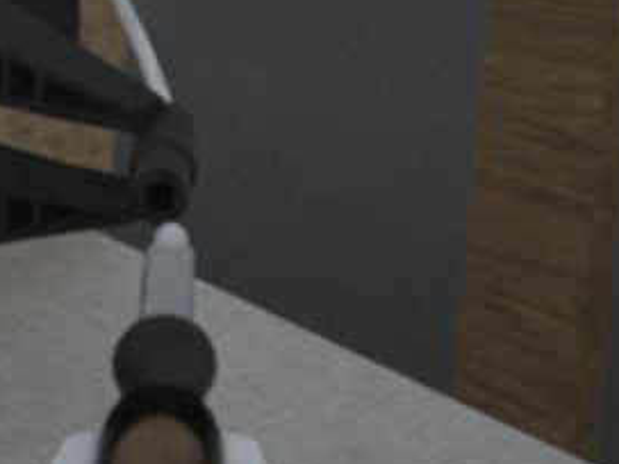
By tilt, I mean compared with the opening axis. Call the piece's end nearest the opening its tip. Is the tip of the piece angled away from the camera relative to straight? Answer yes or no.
no
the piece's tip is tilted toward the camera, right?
yes
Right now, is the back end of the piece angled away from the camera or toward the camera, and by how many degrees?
Away from the camera, 3 degrees
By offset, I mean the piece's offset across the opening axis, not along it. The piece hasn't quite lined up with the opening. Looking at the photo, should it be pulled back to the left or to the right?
It should be pulled back to the left.
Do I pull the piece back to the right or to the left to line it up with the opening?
left
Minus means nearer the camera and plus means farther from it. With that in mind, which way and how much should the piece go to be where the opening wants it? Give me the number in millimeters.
+1.4 mm
